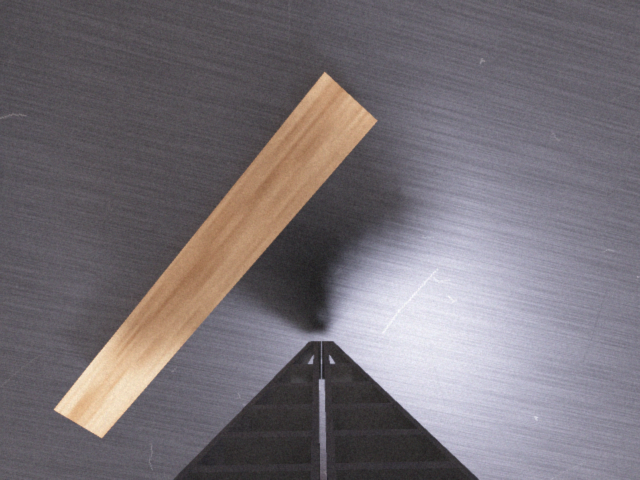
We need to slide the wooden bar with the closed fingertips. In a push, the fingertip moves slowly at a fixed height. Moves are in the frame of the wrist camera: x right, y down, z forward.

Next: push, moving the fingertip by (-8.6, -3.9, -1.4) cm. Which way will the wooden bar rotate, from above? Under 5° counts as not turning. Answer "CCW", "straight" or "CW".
CW
